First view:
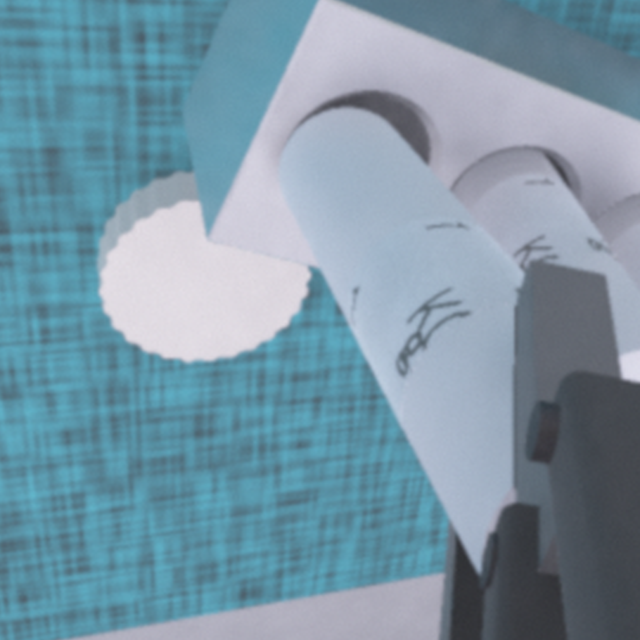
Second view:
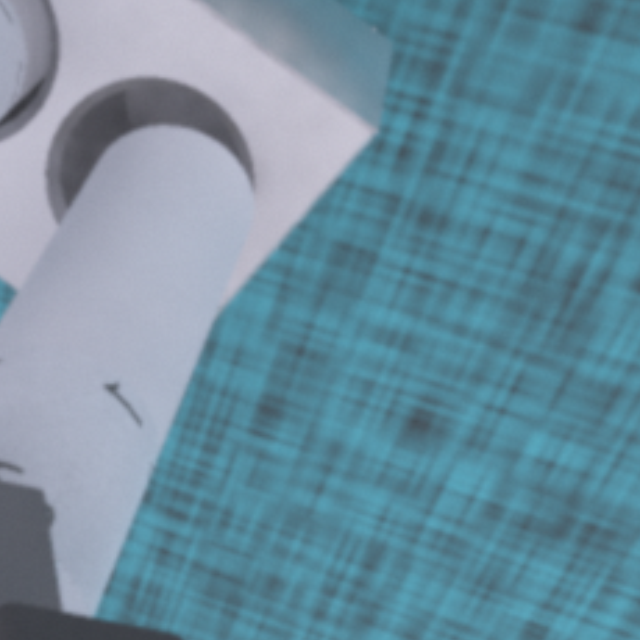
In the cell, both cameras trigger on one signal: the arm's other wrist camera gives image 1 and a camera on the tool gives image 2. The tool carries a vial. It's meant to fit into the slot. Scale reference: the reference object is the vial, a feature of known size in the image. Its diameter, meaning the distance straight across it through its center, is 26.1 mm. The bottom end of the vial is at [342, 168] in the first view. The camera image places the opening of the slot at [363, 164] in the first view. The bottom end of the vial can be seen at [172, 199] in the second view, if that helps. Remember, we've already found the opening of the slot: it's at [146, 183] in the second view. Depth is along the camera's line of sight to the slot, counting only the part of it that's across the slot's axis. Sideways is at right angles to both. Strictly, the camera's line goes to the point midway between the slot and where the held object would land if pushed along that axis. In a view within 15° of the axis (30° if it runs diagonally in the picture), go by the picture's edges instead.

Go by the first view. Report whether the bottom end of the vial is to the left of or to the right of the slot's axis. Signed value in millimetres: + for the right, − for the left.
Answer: -4

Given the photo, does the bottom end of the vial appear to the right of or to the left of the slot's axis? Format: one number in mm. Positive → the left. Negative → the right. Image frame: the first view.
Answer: +4

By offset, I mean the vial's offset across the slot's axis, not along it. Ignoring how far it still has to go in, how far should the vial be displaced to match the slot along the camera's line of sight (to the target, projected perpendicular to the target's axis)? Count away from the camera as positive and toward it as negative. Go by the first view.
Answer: +2 mm

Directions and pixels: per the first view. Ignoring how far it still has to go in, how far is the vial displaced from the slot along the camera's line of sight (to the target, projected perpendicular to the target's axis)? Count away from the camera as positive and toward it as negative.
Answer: -2 mm

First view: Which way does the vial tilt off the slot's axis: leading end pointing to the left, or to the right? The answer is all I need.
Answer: left

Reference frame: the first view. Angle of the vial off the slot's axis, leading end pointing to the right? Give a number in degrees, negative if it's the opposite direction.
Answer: -5

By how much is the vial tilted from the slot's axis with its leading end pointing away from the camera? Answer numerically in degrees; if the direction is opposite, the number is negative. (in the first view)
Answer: +10

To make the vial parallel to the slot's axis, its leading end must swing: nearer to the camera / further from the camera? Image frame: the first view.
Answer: nearer
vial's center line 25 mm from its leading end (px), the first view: [375, 215]
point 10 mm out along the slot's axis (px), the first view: [374, 189]
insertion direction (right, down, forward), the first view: [-0.33, -0.56, 0.76]
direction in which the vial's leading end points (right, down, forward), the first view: [-0.38, -0.39, 0.84]
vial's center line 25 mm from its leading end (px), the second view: [128, 285]
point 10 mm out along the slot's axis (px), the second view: [133, 204]
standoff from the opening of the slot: 2 mm
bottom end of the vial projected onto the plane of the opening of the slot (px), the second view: [174, 194]
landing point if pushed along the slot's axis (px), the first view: [340, 162]
